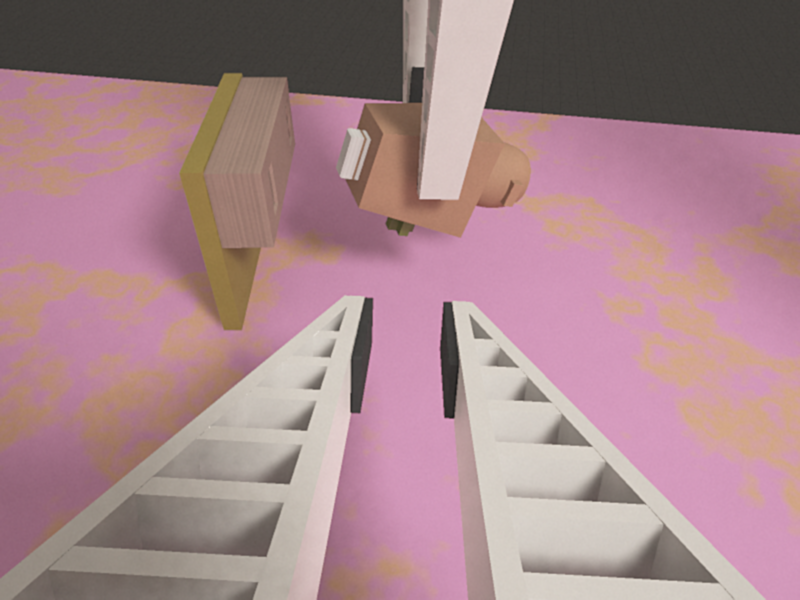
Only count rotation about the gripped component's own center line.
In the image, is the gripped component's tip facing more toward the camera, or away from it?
toward

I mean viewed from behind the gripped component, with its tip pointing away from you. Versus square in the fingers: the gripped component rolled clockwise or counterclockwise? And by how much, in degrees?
counterclockwise, 5.5 degrees
